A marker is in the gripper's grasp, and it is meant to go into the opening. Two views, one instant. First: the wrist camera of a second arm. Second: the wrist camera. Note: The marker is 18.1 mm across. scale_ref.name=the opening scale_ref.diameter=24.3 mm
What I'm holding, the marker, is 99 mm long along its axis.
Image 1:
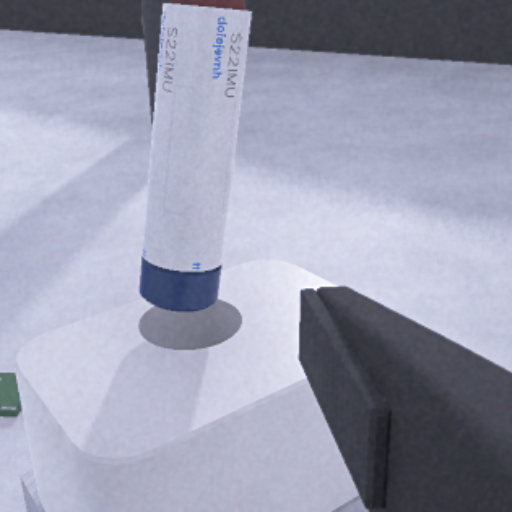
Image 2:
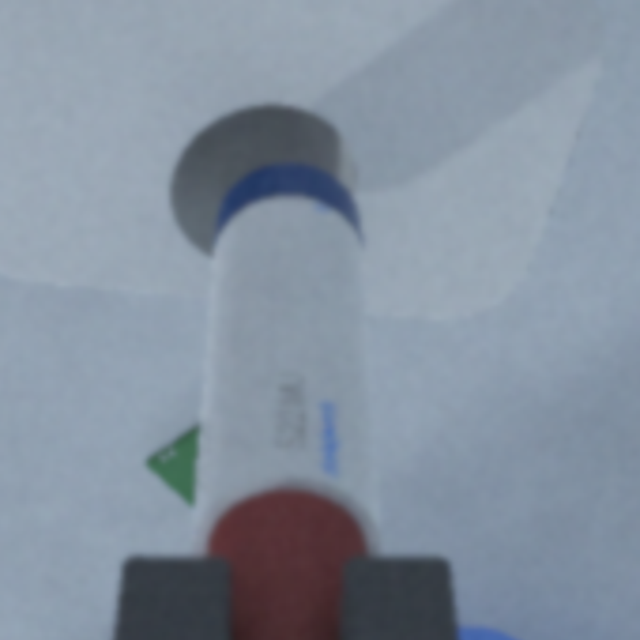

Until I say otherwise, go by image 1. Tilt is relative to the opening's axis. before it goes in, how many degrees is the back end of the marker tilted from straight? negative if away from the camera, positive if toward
-4°

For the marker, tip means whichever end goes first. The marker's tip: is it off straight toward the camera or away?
Toward, by 4°.

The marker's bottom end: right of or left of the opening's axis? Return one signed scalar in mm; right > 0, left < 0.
-2.3

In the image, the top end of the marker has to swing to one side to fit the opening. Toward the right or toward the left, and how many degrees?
Toward the left, 10°

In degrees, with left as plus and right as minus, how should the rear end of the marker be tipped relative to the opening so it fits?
+10°

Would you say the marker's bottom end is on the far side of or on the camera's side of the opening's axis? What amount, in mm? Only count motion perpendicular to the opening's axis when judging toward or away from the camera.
camera's side, 0.5 mm

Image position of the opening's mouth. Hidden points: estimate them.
[190, 321]

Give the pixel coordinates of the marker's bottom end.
[178, 296]

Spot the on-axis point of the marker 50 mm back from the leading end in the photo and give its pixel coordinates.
[200, 77]

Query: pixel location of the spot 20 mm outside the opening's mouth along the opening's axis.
[183, 243]

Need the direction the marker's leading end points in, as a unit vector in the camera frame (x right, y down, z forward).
[-0.09, 0.96, 0.27]

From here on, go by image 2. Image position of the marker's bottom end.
[289, 223]

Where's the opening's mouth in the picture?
[263, 188]

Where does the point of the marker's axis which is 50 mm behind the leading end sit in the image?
[287, 463]

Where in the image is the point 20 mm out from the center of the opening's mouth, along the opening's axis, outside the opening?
[291, 275]

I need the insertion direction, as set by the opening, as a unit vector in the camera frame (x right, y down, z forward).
[-0.19, -0.60, 0.78]

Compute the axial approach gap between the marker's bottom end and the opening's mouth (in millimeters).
7.0 mm

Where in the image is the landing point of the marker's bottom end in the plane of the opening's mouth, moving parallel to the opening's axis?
[279, 194]

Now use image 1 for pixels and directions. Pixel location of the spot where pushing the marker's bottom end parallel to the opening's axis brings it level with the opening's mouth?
[180, 323]

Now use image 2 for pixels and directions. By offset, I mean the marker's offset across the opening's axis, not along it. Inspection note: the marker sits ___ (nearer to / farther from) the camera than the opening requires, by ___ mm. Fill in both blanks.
Farther from, 1.7 mm

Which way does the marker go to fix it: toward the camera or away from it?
Toward the camera, 1.7 mm.
